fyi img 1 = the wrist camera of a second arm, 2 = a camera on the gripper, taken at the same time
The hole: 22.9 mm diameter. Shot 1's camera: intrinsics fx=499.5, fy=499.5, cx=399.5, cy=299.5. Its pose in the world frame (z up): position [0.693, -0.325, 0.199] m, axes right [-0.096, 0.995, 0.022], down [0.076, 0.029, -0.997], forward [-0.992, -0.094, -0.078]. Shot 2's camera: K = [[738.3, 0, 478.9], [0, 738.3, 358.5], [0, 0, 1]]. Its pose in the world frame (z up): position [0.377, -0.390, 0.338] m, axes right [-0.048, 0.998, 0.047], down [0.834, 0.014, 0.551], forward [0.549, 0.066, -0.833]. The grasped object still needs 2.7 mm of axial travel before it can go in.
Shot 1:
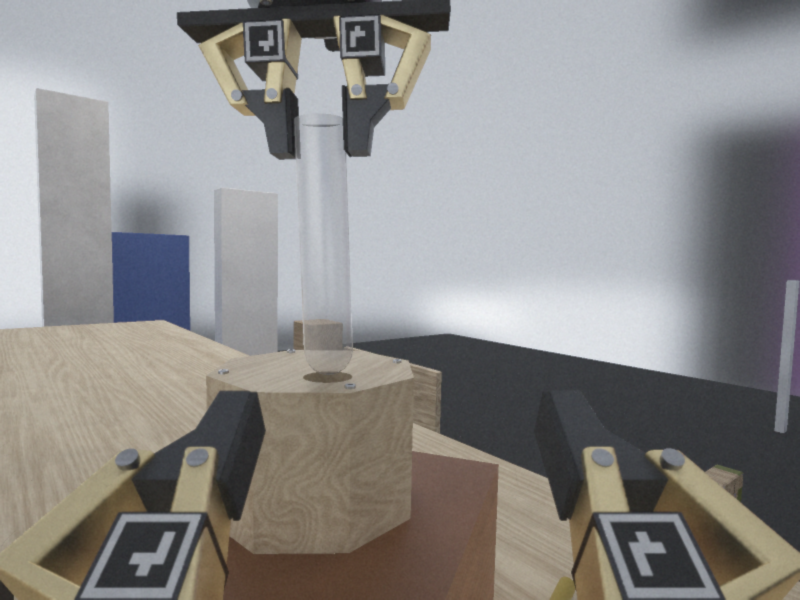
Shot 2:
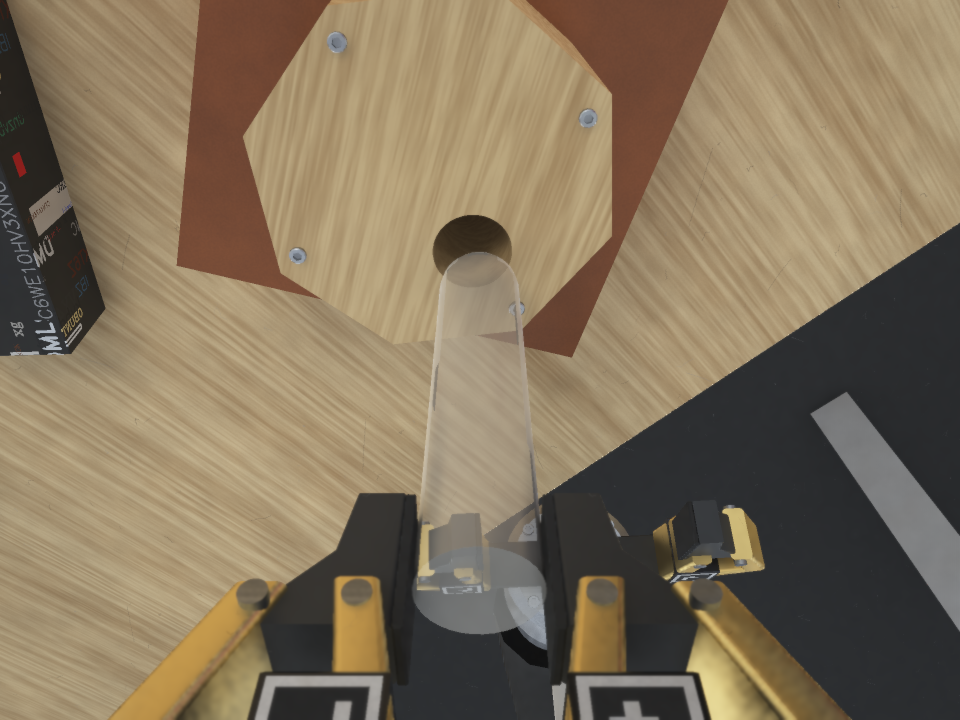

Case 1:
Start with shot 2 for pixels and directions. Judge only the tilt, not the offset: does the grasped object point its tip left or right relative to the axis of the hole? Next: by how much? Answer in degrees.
right, 3°
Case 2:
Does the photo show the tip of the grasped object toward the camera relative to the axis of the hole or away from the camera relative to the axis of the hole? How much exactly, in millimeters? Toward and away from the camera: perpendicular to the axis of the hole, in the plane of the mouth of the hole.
away, 6 mm
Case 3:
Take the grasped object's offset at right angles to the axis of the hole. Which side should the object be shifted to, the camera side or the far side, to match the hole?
The camera side, 6 mm.
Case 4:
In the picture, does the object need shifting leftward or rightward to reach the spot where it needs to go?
It needs shifting leftward.
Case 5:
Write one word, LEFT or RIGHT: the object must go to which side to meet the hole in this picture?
LEFT
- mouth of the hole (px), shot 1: x=327, y=376
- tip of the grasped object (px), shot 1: x=329, y=373
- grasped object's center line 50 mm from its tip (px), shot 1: x=325, y=263
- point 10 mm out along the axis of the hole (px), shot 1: x=328, y=355
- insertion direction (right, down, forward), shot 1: [-0.02, 1.00, 0.08]
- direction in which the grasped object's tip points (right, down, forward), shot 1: [0.03, 1.00, 0.09]
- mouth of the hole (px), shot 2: x=472, y=252
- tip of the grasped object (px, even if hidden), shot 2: x=479, y=273
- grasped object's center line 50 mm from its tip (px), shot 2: x=479, y=373
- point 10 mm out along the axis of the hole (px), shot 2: x=473, y=267
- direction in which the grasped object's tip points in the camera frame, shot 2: [0.00, -0.56, 0.83]
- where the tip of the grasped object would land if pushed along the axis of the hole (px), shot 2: x=478, y=269
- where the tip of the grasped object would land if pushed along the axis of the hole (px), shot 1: x=329, y=379
